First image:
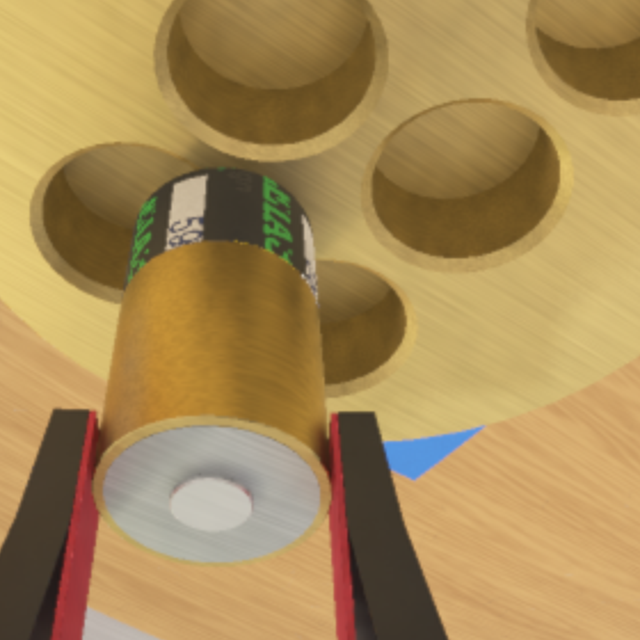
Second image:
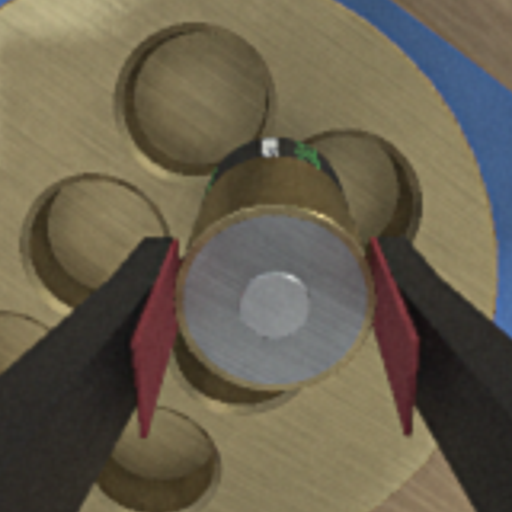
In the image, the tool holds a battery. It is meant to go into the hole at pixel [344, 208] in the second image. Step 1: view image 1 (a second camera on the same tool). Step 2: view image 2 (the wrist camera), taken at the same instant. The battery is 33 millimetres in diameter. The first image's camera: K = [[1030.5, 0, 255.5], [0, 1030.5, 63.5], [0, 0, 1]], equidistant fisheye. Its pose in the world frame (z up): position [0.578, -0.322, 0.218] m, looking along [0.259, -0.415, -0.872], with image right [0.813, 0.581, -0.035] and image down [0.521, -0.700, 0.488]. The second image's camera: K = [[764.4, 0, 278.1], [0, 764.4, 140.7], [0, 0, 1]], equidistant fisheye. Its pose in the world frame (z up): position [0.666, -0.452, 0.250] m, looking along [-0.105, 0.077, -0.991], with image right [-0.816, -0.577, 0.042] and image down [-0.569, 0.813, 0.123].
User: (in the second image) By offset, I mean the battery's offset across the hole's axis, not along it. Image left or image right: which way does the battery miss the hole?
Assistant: Image left
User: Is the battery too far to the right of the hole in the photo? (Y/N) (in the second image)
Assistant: N
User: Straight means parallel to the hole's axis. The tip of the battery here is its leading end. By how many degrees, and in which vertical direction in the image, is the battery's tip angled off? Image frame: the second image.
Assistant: 3° up
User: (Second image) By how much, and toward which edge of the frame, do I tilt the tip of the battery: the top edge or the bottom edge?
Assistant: 3° toward the bottom edge
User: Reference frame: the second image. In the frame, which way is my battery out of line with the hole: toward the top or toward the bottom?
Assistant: top
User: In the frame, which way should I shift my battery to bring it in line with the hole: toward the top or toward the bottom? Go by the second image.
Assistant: bottom
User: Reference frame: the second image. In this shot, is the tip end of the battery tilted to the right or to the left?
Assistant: It's tilted to the right.
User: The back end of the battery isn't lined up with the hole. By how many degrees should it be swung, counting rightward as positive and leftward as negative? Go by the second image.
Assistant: +2°
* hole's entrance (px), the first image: (131, 229)
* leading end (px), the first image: (222, 242)
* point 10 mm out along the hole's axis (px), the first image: (124, 264)
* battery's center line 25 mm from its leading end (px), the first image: (218, 331)
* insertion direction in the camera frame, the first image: [0.04, -0.49, 0.87]
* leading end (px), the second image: (274, 204)
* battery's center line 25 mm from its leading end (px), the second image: (274, 236)
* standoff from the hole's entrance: 1.2 mm
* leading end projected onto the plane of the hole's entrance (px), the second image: (274, 203)
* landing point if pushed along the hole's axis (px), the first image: (223, 238)
